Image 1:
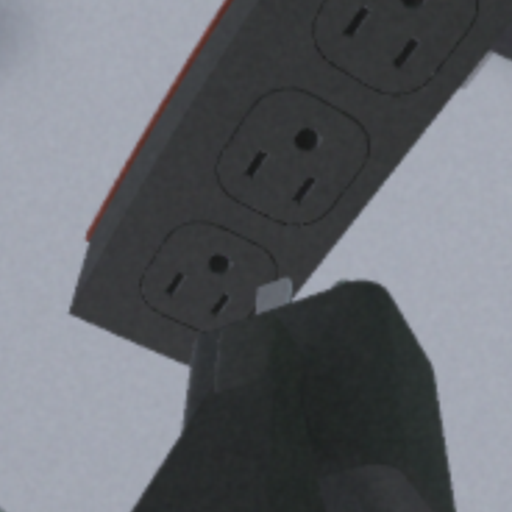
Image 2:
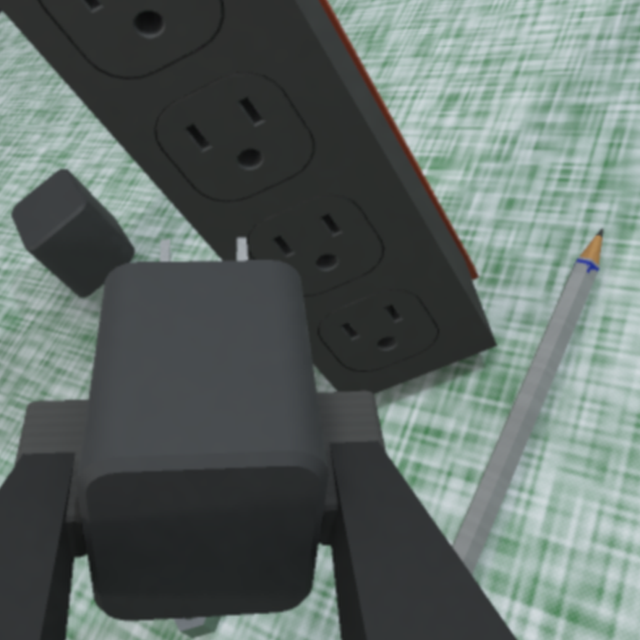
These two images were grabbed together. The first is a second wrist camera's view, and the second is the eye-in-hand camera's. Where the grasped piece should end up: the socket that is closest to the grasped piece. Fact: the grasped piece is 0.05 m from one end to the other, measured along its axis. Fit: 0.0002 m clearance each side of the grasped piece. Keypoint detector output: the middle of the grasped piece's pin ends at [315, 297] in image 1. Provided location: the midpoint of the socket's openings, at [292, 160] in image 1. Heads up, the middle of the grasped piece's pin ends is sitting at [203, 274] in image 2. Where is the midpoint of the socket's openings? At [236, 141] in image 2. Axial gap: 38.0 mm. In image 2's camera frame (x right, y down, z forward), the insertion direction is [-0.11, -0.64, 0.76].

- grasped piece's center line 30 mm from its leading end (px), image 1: [316, 426]
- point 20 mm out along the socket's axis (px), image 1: [296, 209]
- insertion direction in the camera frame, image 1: [-0.15, -0.51, 0.85]
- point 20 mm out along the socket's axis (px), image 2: [243, 206]
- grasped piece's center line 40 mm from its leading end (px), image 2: [204, 479]
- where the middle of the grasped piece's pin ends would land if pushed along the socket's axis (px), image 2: [197, 137]
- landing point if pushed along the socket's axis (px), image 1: [304, 190]
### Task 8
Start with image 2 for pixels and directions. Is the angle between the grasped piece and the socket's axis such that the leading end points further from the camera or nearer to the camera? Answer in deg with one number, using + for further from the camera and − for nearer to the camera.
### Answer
5
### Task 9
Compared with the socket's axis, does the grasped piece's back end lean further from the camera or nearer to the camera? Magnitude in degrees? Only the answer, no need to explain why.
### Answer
nearer, 5 degrees
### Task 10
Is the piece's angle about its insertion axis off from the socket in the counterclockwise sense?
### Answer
No.
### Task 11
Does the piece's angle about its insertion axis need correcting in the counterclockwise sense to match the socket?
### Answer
Yes.
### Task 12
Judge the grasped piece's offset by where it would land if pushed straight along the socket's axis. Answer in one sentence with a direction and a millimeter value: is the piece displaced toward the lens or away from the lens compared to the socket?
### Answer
It is displaced 2 mm toward the lens.
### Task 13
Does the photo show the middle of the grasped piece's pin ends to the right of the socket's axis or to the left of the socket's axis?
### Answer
left
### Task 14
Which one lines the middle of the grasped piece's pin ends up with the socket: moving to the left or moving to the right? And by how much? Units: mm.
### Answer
right, 8 mm
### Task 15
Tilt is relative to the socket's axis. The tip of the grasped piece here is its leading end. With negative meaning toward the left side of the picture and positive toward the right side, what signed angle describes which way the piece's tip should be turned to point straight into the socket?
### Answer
-2°
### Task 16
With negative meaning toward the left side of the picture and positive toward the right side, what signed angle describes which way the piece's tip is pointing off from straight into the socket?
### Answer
+2°
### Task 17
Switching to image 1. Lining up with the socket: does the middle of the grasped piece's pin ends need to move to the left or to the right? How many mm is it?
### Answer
left, 2 mm
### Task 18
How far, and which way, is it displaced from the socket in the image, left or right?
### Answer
2 mm right
